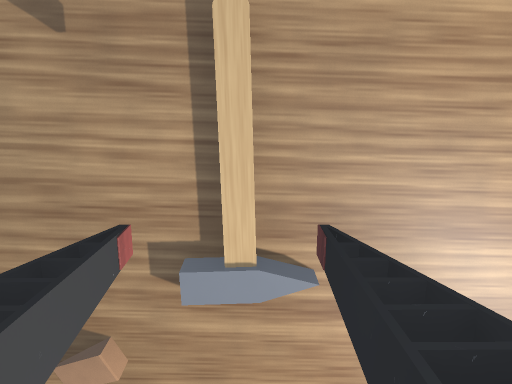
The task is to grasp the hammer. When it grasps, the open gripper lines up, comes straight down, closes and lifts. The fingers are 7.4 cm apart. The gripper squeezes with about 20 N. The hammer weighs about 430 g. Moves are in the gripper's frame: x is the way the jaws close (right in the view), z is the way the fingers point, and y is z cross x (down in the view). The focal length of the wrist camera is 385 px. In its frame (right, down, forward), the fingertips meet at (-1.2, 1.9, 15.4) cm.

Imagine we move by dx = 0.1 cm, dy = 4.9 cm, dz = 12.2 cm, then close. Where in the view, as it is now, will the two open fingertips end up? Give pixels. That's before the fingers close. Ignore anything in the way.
(187, 244) and (288, 244)

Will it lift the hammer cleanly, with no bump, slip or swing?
Yes
